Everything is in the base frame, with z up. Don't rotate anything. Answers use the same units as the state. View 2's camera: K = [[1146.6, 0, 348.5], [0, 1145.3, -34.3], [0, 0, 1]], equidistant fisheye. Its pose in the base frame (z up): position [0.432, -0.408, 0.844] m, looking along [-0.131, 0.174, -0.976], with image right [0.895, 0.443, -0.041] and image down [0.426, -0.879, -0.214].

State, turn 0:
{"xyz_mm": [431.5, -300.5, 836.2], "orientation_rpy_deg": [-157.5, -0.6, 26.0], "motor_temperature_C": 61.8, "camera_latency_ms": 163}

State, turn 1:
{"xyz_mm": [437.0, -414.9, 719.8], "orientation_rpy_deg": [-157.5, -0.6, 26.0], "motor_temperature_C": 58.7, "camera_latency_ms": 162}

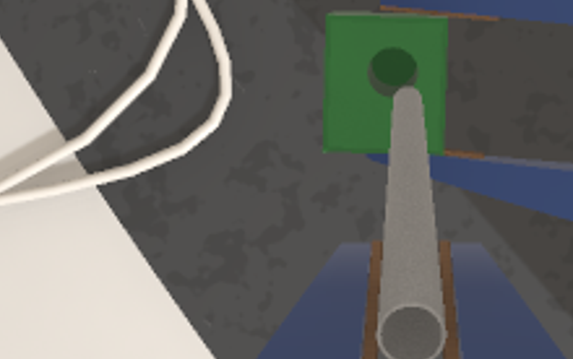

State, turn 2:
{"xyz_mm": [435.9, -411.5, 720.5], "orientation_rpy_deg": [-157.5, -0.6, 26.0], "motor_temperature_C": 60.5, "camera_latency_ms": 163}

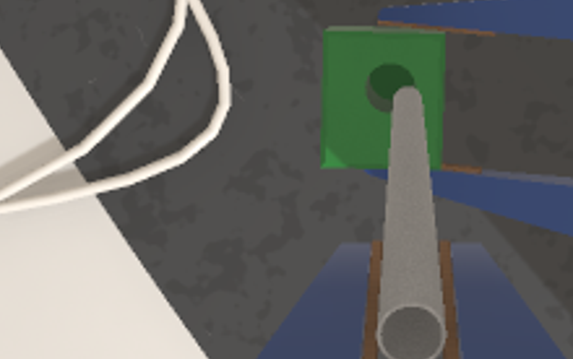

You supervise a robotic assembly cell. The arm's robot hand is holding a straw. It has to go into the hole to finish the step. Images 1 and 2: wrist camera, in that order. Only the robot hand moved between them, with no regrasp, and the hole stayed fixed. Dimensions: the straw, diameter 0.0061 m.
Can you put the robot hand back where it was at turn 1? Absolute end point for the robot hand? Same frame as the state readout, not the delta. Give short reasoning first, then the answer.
Now at [435.9, -411.5, 720.5]
Move by [1.1, -3.4, -0.7]
x: 435.9 + 1.1 = 437.0
y: -411.5 - 3.4 = -414.9
z: 720.5 - 0.7 = 719.8
Answer: [437.0, -414.9, 719.8]
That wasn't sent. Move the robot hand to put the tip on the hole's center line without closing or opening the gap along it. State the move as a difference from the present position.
[-3.8, -1.1, 0.1]
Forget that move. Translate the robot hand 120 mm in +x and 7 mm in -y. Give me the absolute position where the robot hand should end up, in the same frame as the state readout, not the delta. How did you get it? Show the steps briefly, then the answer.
Now at [435.9, -411.5, 720.5]
Move by [120.0, -7.0, 0.0]
x: 435.9 + 120.0 = 555.9
y: -411.5 - 7.0 = -418.5
z: 720.5 + 0.0 = 720.5
Answer: [555.9, -418.5, 720.5]
